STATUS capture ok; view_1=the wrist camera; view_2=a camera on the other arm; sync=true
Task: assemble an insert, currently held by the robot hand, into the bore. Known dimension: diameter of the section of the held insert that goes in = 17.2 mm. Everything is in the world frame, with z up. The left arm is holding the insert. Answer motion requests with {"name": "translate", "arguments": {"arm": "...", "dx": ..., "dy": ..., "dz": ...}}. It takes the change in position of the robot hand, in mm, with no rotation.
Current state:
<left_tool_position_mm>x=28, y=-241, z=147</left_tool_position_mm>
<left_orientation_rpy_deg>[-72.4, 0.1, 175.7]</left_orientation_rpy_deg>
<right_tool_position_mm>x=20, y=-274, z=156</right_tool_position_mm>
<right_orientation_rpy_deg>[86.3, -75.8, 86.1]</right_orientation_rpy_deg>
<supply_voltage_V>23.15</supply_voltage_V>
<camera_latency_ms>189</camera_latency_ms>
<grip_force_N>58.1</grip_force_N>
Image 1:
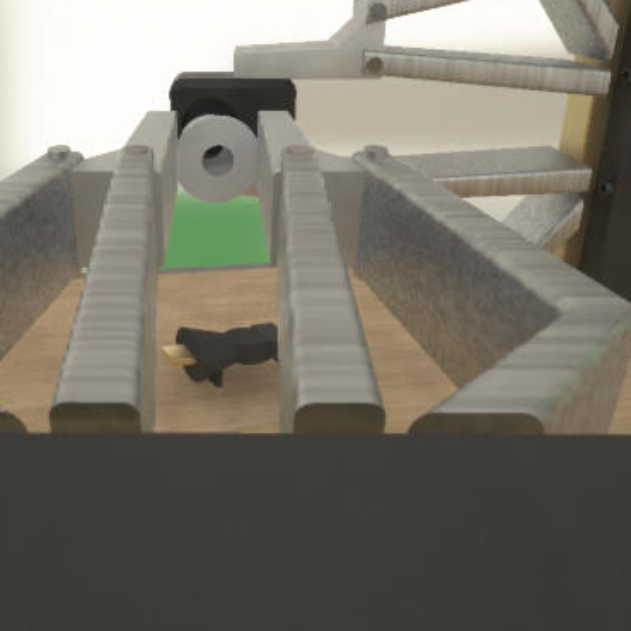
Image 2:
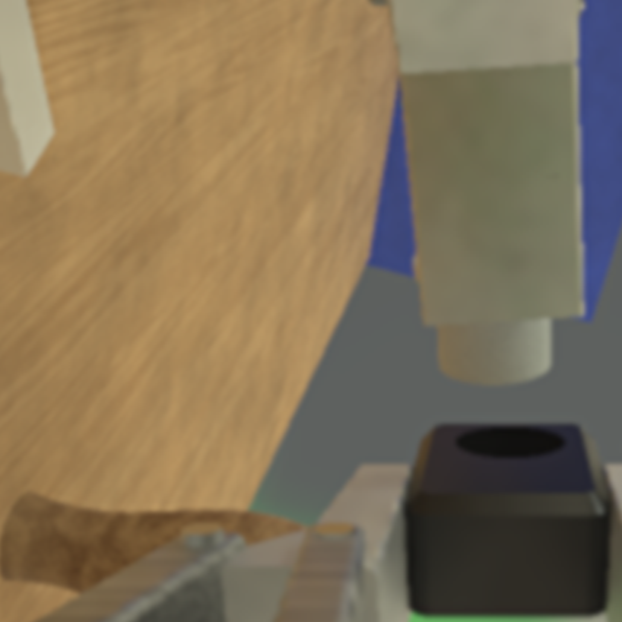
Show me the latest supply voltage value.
23.15 V
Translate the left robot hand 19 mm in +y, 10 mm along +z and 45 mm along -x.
{"name": "translate", "arguments": {"arm": "left", "dx": -45, "dy": 19, "dz": 10}}
